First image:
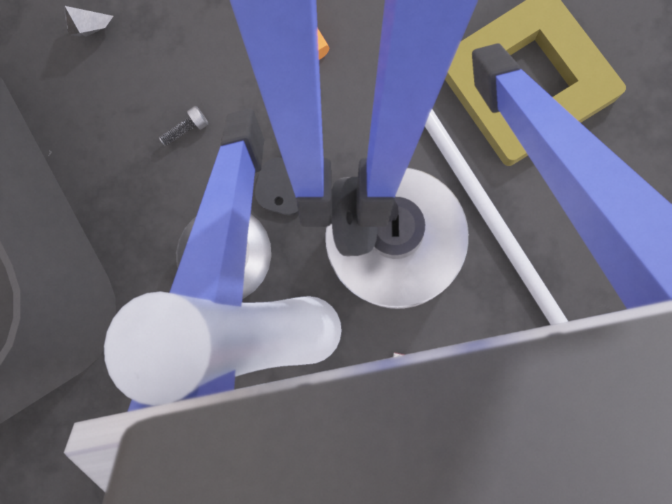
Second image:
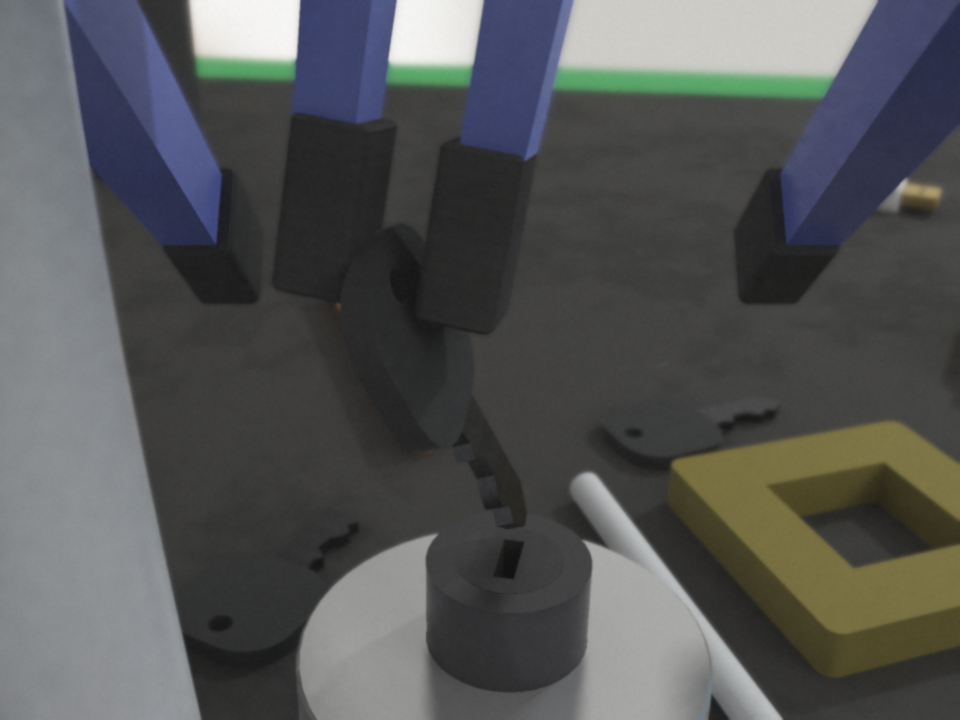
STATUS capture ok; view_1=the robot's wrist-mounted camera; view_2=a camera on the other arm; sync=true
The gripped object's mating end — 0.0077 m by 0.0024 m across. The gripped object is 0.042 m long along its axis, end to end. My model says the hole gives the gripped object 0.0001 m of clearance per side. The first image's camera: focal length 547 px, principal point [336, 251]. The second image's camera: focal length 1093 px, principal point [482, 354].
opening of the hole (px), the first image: [395, 225]
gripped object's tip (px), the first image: [395, 209]
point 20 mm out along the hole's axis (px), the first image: [394, 214]
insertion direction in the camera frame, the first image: [0.12, 0.12, 0.99]
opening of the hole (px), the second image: [509, 559]
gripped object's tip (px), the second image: [517, 521]
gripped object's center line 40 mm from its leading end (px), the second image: [375, 272]
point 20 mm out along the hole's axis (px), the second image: [513, 417]
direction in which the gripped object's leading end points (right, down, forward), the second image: [0.40, 0.75, 0.53]
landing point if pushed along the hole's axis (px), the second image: [517, 535]
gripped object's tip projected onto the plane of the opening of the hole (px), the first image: [395, 211]
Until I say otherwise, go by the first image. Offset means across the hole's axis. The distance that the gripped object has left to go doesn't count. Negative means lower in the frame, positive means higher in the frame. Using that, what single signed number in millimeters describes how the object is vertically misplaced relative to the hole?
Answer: +5 mm
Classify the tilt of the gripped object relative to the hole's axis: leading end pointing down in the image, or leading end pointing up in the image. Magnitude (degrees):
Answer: up, 13°
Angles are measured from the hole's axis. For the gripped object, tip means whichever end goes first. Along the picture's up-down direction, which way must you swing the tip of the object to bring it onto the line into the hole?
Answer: Downward
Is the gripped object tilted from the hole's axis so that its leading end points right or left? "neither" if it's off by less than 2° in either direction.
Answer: right
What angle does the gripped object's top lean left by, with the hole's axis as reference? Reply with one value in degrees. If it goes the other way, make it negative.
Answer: 22
